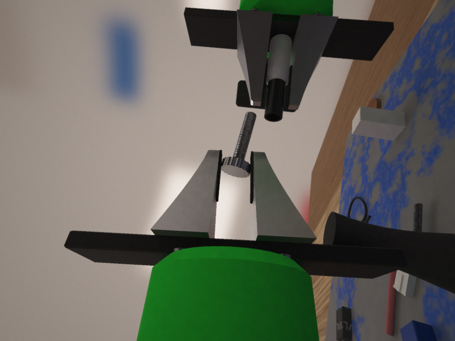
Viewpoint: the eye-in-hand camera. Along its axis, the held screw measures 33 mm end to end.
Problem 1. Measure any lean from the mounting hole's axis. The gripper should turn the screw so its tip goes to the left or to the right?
So the tip goes to the left.
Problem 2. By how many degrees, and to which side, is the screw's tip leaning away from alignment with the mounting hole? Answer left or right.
7.0 degrees, right
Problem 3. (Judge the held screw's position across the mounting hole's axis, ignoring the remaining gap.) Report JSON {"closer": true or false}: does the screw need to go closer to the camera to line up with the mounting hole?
{"closer": false}
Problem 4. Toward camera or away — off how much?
2.9 mm toward the camera.
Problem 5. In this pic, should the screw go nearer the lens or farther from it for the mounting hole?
Farther
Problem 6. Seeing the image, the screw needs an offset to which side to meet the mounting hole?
The right
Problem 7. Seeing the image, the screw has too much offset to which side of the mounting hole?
The left
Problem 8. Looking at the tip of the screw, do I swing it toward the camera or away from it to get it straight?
Toward
